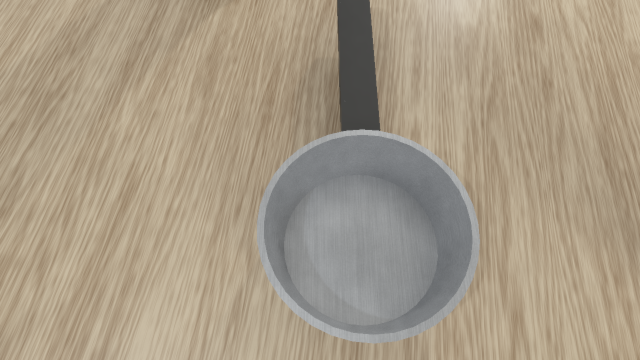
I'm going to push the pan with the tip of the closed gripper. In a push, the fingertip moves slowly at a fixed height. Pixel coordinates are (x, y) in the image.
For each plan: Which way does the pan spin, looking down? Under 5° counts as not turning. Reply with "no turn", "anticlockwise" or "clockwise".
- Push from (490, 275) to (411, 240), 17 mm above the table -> no turn
